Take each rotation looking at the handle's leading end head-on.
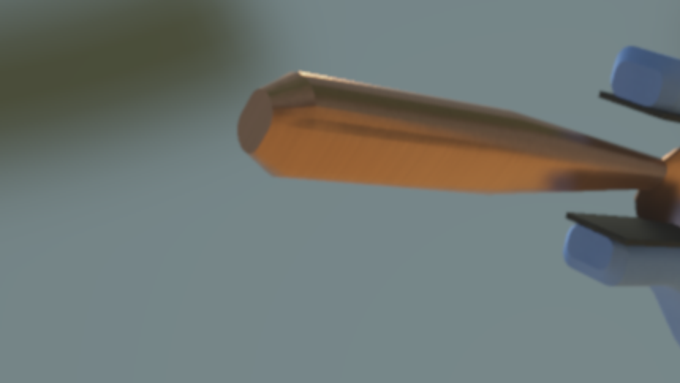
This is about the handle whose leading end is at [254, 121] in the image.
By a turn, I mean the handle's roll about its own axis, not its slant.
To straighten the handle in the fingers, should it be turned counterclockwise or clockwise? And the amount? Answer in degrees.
Counterclockwise, 32°
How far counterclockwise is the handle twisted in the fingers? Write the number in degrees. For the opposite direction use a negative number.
-32
